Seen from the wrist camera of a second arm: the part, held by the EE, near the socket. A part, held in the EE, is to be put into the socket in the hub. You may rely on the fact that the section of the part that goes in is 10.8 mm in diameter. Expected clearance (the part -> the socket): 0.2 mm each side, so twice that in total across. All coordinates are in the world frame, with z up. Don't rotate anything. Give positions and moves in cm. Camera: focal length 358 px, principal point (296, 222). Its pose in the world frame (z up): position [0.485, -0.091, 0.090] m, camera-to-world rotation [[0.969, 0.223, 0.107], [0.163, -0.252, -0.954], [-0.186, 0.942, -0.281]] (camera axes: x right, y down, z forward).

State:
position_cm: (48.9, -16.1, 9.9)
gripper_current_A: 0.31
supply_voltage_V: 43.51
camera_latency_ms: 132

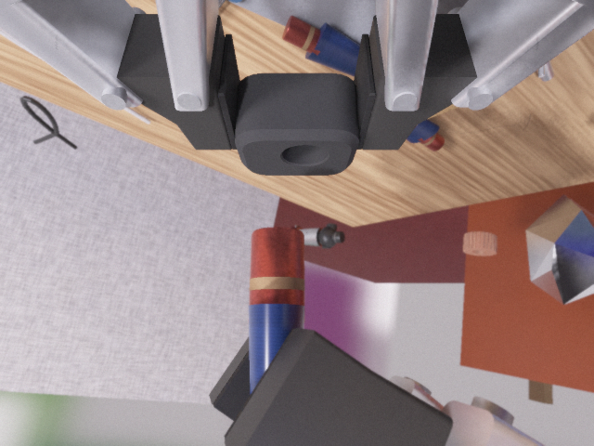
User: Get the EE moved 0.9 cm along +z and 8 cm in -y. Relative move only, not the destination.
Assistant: (0.0, -8.0, 0.9)
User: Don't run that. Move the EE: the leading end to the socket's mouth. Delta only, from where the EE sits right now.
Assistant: (0.3, -0.9, -2.3)
